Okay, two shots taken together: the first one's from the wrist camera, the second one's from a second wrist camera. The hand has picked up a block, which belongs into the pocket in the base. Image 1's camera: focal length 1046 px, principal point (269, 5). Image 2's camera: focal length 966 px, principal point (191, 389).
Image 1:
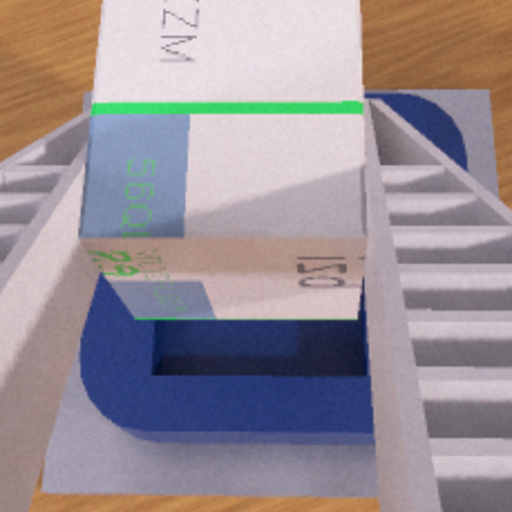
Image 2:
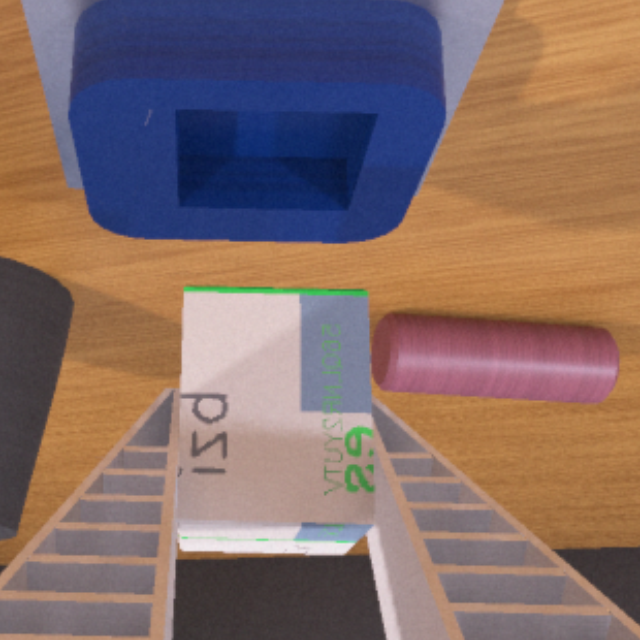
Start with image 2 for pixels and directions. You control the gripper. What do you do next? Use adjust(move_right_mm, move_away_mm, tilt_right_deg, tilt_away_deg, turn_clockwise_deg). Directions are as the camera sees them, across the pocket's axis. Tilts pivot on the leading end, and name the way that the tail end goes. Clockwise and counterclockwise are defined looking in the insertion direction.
adjust(0.0, 0.4, 0, 0, 0)
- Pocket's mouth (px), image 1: (260, 268)
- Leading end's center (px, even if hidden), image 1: (248, 213)
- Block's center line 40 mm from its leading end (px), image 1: (227, 106)
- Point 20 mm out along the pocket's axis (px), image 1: (253, 235)
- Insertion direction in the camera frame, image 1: [0.04, 0.48, 0.88]
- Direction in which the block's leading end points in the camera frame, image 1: [0.04, 0.48, 0.87]
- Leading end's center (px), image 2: (269, 320)
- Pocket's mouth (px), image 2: (269, 164)
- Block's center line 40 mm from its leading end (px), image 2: (268, 533)
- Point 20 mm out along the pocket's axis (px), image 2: (269, 256)
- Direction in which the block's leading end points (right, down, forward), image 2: [0.03, -0.95, 0.30]
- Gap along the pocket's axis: 33 mm
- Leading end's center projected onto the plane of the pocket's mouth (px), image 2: (269, 163)
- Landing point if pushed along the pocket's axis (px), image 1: (260, 270)
